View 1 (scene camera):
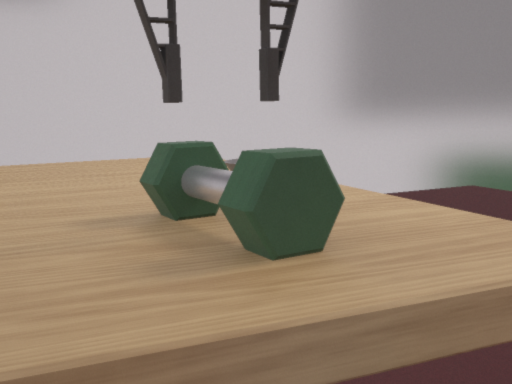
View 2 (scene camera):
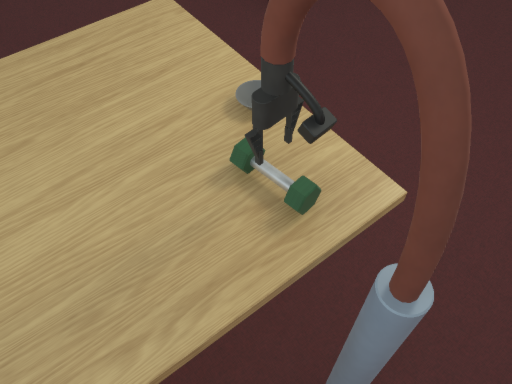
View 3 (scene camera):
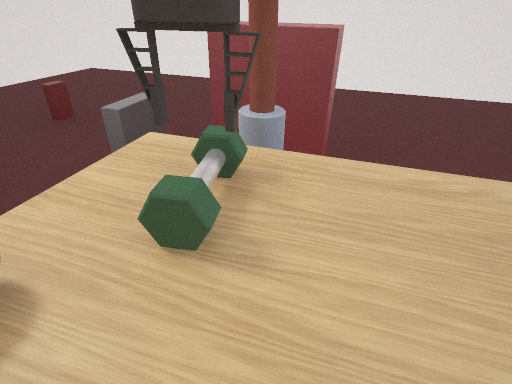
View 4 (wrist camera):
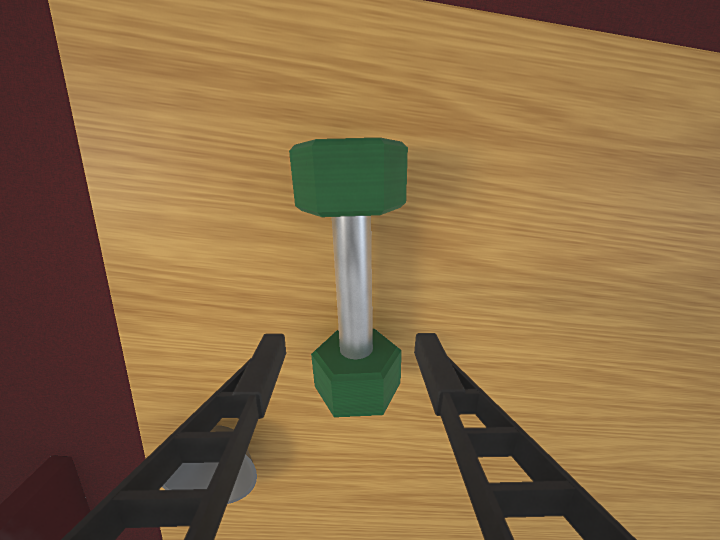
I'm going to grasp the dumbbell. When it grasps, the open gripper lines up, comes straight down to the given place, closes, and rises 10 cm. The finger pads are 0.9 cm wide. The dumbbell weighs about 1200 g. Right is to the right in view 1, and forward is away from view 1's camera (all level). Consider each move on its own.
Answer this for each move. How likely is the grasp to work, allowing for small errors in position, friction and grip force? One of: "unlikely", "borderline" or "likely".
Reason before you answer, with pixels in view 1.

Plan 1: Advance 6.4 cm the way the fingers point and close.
Open fingertips: [184, 201] and [265, 192]
Their height above the table: 2.2 cm
Way in: clear.
The fingers overlap it by 1.8 cm from their tips.
Width at the pads: 2.4 cm
Once gripped, the pads press on it head-on.
Weight: about 1200 g
Center of mass: [226, 188], 0.5 cm horizontally from the middle of where it's gripped
The pads can hold that.
Answer: likely

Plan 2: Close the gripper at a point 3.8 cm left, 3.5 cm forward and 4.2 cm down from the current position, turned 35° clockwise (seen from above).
Open fingertips: [137, 162] and [218, 160]
Their height above the table: 4.4 cm
Way in: clear.
The fingers overlap it by 1.3 cm from their tips.
They meet a corner or a slope.
That's too steep for friction to hold.
Answer: unlikely
